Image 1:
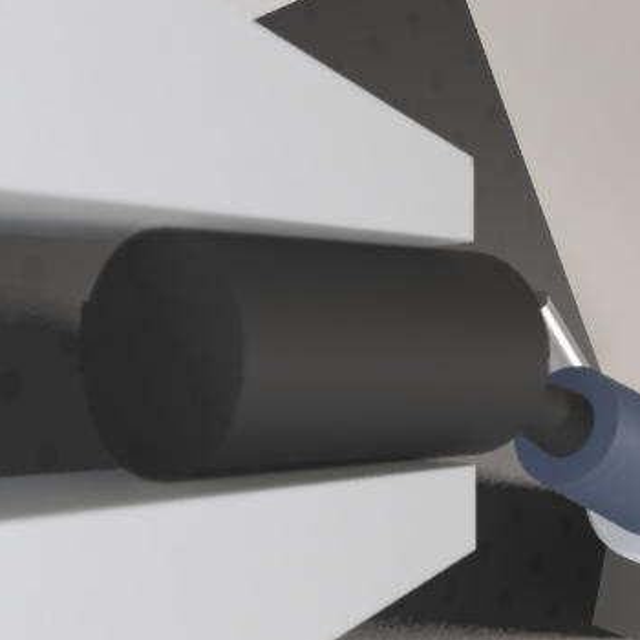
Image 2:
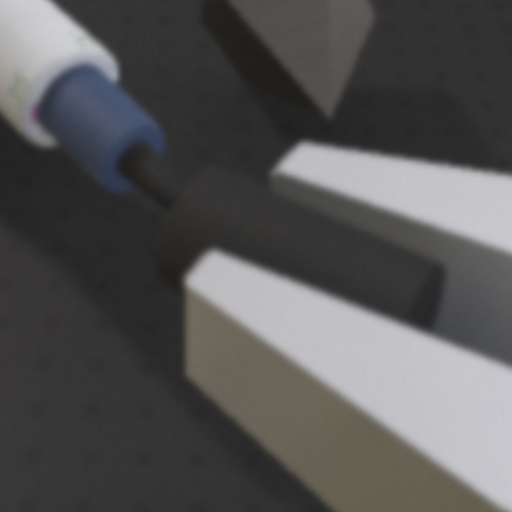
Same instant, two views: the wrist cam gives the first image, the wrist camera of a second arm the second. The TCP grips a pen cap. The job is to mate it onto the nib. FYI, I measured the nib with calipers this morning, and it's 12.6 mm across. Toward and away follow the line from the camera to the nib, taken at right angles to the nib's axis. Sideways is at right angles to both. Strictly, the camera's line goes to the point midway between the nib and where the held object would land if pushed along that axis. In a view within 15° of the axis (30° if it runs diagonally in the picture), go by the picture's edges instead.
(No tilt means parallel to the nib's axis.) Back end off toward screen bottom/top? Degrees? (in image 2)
Toward screen top, 17.9°
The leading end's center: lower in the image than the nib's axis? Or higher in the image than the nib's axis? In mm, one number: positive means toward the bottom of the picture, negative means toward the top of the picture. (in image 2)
1
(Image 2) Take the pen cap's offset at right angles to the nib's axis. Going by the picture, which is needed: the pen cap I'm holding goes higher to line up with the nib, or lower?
higher
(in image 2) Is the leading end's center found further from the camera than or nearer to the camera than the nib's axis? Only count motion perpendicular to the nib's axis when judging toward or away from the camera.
nearer
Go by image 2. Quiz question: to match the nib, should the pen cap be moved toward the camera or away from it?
Away from it
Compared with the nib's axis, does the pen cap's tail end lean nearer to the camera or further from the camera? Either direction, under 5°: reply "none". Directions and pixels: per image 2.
further
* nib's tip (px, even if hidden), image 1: [495, 386]
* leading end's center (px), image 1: [467, 353]
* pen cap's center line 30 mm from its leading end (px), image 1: [192, 354]
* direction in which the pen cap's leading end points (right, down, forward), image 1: [0.69, 0.01, 0.73]
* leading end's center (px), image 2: [189, 225]
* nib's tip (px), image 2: [178, 201]
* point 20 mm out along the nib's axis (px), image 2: [274, 293]
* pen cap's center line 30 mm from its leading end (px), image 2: [395, 318]
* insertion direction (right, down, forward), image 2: [-0.61, -0.45, 0.65]
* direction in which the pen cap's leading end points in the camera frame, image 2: [-0.85, -0.28, 0.45]
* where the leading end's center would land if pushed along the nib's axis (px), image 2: [170, 206]
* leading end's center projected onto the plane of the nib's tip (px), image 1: [499, 370]
